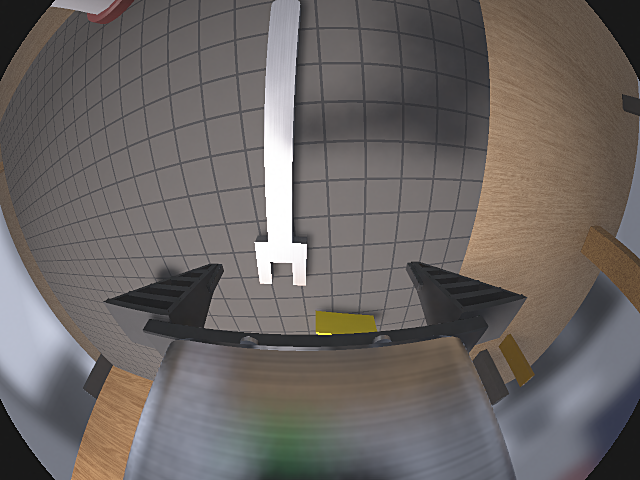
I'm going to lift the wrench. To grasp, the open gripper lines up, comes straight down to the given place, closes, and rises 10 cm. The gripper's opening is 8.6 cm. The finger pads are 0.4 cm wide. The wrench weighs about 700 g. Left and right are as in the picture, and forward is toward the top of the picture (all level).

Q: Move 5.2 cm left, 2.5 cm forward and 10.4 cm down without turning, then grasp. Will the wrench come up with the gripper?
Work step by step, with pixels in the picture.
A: Open fingertips: (206, 172) and (302, 165)
Their height above the table: 0.7 cm
Way in: clear.
The fingers overlap it by 0.6 cm from their tips.
Width at the pads: 2.2 cm
Once gripped, the pads press on it head-on.
Weight: about 700 g
Center of mass: (279, 166), 0.0 cm horizontally from the middle of where it's gripped
The pads can hold that.
Answer: Yes
